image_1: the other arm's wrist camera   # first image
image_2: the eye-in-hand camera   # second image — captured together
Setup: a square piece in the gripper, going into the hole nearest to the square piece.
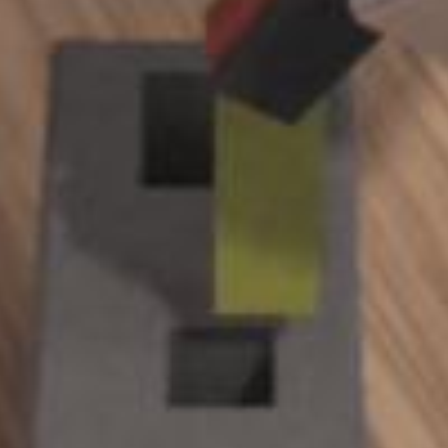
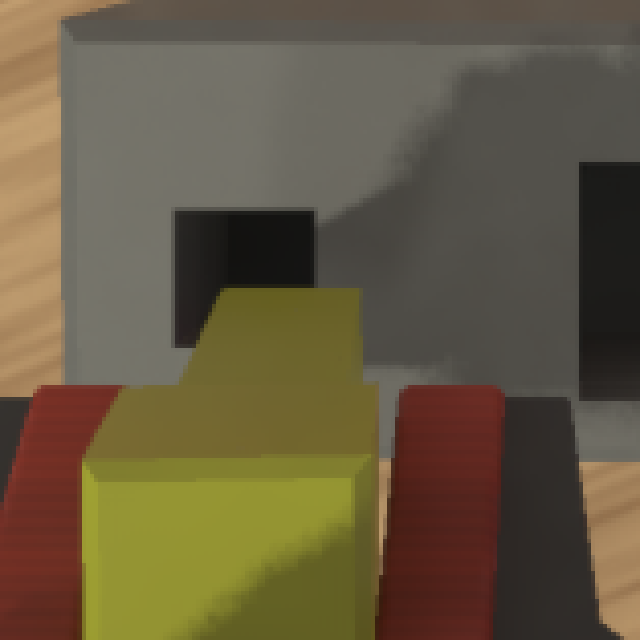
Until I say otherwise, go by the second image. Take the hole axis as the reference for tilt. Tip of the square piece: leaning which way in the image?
Left

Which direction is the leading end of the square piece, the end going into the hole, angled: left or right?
left

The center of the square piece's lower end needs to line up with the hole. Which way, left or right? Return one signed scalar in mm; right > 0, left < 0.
-5.1

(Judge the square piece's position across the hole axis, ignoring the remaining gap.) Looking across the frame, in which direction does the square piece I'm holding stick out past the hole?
To the right.

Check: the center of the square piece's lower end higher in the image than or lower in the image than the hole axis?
lower

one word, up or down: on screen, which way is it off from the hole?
down

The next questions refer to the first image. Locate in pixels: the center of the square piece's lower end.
(264, 278)

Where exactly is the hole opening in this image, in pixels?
(221, 367)

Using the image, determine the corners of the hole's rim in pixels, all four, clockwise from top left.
(168, 326), (275, 327), (275, 408), (166, 407)

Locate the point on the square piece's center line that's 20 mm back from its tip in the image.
(268, 137)

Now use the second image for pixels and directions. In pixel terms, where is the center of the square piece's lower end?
(292, 355)

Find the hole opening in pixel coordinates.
(244, 279)

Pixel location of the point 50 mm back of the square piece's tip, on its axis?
(248, 522)

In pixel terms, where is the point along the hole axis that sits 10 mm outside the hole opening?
(225, 300)

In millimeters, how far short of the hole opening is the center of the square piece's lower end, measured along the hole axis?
8.8 mm

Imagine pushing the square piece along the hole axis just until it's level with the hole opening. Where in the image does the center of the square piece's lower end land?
(306, 334)

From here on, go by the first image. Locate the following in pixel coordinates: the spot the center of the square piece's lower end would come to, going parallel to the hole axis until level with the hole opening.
(263, 332)
